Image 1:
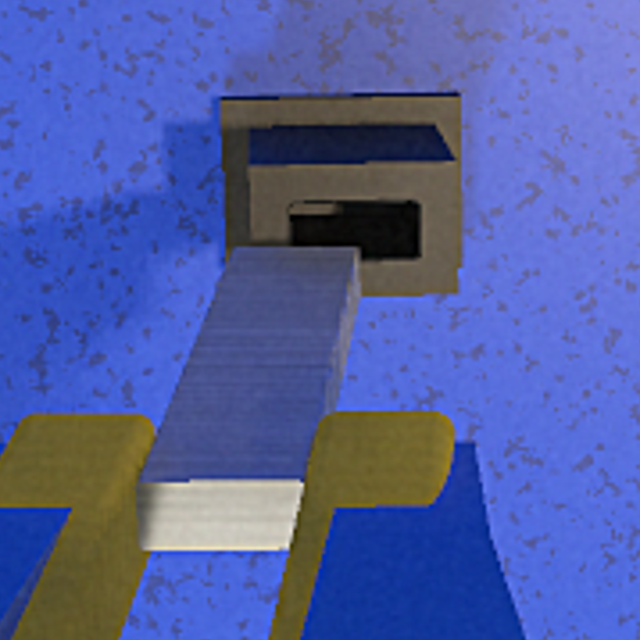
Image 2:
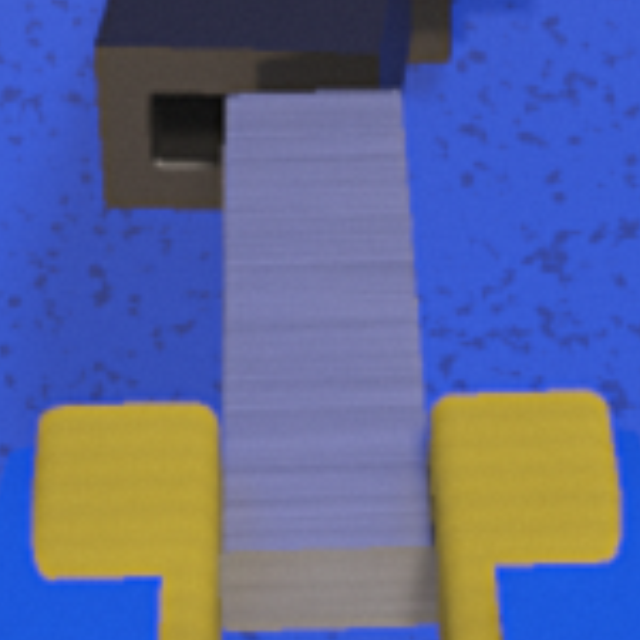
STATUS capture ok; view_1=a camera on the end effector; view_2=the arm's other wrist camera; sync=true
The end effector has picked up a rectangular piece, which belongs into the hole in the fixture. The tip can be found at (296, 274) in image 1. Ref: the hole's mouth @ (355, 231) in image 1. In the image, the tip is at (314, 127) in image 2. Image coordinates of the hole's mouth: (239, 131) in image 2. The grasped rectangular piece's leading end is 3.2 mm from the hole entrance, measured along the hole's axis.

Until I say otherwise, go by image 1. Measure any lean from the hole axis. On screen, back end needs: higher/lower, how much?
Higher, 5°
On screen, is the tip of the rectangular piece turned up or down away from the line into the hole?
up
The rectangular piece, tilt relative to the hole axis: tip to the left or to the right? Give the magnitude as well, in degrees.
7° right
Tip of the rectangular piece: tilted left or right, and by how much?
Right by 7°
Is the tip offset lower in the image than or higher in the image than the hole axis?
lower
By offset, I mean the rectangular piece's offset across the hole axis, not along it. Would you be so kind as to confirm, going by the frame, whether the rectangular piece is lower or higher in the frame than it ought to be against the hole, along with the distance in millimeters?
Lower, 2.2 mm
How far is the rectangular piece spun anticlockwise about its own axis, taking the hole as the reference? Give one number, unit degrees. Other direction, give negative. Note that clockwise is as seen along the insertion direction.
0
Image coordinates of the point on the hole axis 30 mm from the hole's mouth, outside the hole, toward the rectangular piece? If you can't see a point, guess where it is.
(380, 328)
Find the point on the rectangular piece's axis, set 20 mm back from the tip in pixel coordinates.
(266, 370)
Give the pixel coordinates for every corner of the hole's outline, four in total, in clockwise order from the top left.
(289, 204), (418, 201), (419, 257), (291, 261)
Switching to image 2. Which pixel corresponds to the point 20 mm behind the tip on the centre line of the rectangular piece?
(320, 320)
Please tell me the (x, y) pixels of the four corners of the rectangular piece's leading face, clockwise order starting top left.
(225, 95), (401, 90), (402, 159), (228, 164)
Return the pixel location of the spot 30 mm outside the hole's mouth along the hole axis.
(160, 480)
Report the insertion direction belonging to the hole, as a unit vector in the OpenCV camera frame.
[0.07, -0.57, 0.82]
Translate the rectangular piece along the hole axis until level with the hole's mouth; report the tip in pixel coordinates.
(321, 95)
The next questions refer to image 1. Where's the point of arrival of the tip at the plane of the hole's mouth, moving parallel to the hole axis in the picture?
(295, 264)
